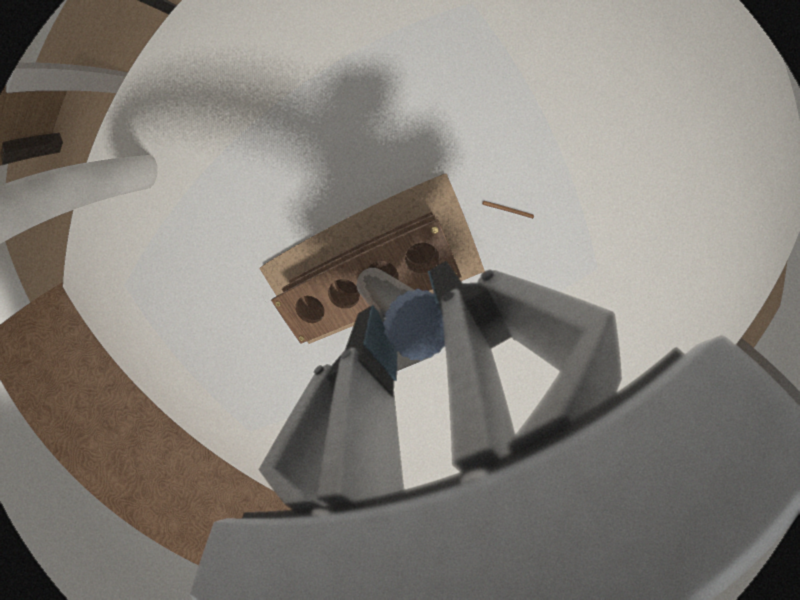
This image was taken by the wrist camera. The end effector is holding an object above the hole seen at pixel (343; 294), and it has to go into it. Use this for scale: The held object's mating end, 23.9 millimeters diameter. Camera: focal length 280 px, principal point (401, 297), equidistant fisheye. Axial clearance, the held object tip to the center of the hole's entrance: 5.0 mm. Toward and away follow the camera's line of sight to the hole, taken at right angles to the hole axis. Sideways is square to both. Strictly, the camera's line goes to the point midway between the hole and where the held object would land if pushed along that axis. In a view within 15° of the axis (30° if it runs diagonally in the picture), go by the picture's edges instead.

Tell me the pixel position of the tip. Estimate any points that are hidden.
(372, 283)
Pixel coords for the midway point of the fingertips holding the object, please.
(412, 305)
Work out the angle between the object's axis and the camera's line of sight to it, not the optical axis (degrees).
17 deg
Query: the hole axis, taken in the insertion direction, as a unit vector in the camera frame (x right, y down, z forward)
[0.00, -0.42, 0.91]
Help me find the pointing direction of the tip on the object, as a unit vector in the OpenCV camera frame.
[-0.32, -0.24, 0.92]
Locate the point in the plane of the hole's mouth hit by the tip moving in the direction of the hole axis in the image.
(372, 281)
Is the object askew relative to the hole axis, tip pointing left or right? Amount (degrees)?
left, 13 deg
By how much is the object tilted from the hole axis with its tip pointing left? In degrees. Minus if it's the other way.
13
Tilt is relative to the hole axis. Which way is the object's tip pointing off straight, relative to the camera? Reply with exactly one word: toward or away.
away
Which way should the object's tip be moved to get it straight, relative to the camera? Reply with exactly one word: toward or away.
toward
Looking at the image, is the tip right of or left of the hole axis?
right
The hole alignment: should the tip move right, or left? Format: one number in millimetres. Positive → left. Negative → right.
17.8
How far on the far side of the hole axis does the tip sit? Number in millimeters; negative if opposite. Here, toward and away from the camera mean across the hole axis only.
-19.0
